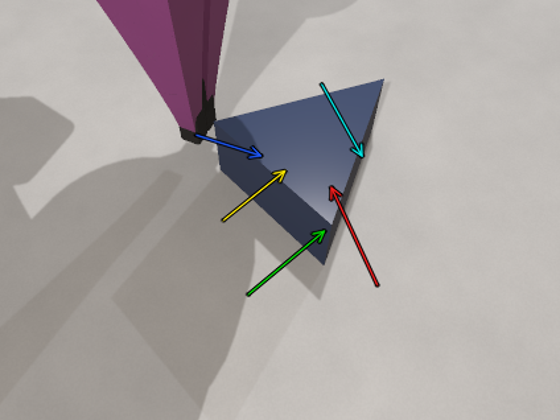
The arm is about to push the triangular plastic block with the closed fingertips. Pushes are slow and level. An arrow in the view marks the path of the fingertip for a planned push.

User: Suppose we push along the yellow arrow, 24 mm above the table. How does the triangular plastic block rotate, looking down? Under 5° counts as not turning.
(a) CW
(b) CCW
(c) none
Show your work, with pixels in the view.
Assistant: The push goes from (223, 220) to (284, 171).
In the view, it goes mostly right.
The center of mass is at (308, 161). Projected to the push's height, it's at (309, 149).
The push's line passes through the center of mass.
Pushing right, through the center of mass, slides it with almost no turn.
Answer: c
